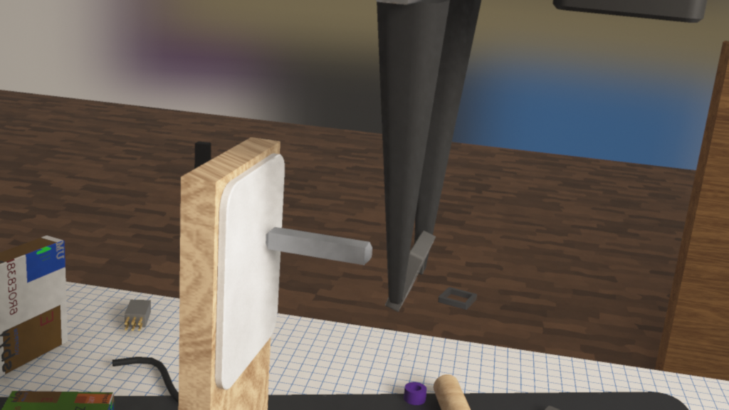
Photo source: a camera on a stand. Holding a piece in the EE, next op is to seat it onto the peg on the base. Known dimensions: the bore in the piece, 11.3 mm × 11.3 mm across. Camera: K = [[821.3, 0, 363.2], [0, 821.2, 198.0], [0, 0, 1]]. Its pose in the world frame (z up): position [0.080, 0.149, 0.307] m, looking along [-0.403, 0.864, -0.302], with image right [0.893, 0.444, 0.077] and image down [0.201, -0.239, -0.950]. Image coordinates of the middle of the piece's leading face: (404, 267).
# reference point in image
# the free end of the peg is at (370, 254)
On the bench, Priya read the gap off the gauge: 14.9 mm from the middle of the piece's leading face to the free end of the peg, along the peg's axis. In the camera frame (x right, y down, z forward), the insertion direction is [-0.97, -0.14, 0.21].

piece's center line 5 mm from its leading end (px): (415, 272)
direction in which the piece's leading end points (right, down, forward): [-0.89, -0.44, 0.12]
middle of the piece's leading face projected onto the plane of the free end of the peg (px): (369, 261)
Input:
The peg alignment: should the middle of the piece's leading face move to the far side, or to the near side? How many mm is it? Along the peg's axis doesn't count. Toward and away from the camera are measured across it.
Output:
Hard to tell from this view: somewhere between 3 mm to the near side and 7 mm to the far side. A closer look or another angle would help.
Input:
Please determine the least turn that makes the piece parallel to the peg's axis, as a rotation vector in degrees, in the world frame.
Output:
[4, -17, 1]
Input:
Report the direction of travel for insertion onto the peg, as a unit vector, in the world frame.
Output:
[-0.98, -0.22, 0.00]
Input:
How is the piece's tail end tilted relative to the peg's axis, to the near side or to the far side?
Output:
far side
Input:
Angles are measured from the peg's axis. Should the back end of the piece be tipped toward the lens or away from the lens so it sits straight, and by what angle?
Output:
Toward the lens, 6°
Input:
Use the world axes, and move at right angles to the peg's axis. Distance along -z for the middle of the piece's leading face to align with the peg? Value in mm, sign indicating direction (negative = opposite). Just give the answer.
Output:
-3
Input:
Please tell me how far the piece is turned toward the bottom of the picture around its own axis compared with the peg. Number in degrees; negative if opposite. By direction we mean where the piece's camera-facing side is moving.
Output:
+1
